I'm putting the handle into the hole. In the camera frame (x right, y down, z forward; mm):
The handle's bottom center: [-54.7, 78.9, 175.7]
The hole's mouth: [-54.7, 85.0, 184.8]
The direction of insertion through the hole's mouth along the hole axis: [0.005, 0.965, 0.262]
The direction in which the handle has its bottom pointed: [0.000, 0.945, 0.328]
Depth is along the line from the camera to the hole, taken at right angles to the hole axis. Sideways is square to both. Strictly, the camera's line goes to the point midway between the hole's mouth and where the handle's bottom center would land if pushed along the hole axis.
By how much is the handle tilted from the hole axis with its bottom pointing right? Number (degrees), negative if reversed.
+1
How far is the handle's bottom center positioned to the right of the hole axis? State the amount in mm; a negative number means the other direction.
-2.4
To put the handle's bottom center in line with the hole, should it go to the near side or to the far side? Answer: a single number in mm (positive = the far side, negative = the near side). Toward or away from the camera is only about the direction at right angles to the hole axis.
+6.7
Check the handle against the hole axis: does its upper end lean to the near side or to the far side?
near side
